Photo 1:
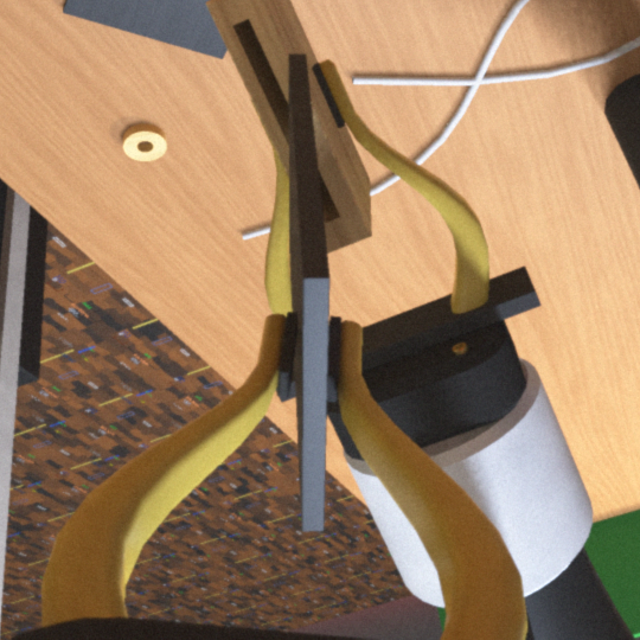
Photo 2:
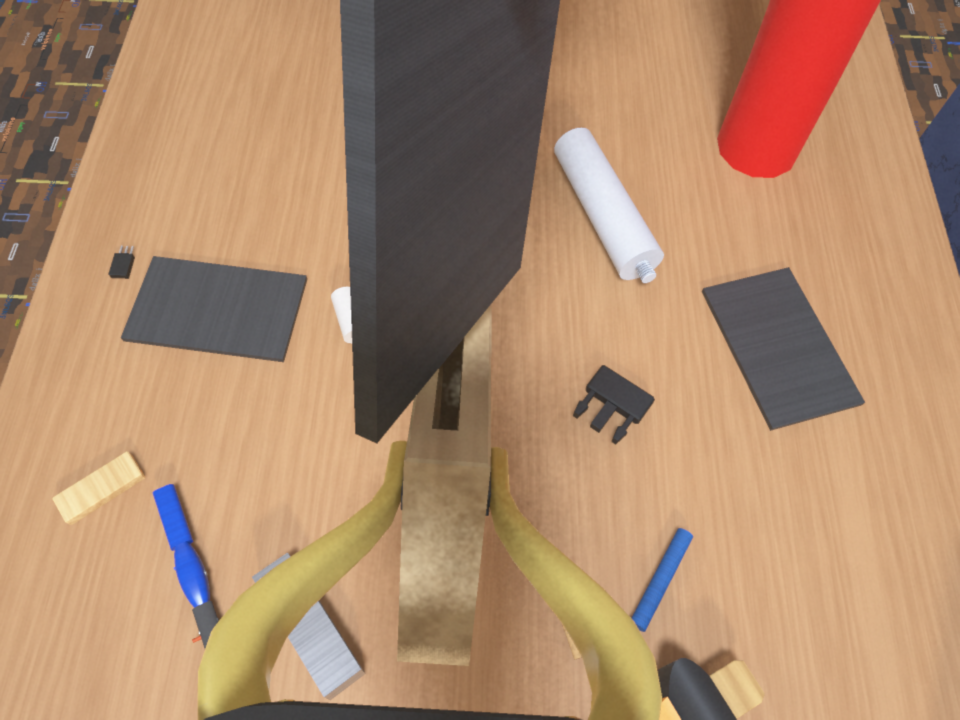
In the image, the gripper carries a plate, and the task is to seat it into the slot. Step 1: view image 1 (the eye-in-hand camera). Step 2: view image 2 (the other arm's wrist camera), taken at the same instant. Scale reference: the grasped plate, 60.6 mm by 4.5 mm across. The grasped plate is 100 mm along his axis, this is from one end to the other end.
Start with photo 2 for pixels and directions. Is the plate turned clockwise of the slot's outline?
Yes.

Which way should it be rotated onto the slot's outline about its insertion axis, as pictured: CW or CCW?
CCW

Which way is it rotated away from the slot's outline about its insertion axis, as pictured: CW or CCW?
CW

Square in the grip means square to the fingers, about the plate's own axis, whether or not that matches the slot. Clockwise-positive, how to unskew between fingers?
+4°

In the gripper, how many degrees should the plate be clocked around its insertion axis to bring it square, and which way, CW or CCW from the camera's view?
4° CW

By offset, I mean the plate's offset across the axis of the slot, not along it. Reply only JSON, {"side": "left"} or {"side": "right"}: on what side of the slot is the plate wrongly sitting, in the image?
{"side": "left"}

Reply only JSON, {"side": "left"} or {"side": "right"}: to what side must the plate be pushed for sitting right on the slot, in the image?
{"side": "right"}

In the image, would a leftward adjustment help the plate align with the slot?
No

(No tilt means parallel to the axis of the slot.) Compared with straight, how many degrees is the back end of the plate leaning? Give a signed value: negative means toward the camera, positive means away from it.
-11°

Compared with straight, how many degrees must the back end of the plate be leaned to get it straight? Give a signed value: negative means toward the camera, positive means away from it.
+11°

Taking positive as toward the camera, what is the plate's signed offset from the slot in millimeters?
+8.3 mm
